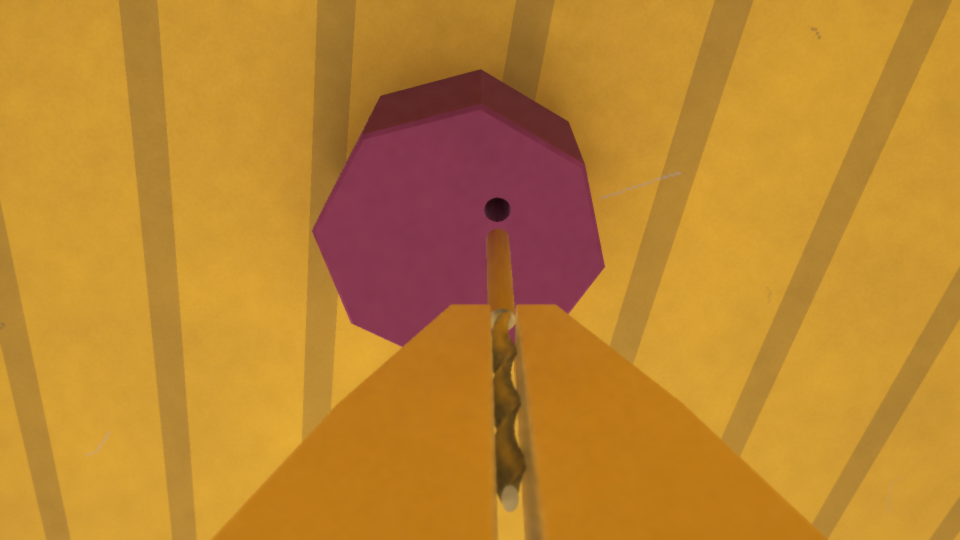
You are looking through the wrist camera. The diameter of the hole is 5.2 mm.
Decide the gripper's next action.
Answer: It's lined up and straight, so guide it straight in.

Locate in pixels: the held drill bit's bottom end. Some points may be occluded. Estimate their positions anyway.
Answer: (497, 237)

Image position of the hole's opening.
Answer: (497, 209)

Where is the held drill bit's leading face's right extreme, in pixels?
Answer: (506, 237)

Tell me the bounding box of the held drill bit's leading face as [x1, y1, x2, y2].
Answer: [488, 229, 506, 245]

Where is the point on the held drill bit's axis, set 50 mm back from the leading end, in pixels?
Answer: (506, 431)

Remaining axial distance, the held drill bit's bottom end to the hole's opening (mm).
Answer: 12.4 mm

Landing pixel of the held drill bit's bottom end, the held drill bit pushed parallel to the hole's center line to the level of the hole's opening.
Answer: (496, 209)

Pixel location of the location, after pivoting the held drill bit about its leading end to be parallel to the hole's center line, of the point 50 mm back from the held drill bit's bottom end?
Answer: (507, 428)

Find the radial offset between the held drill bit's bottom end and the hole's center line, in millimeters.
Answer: 0.2 mm
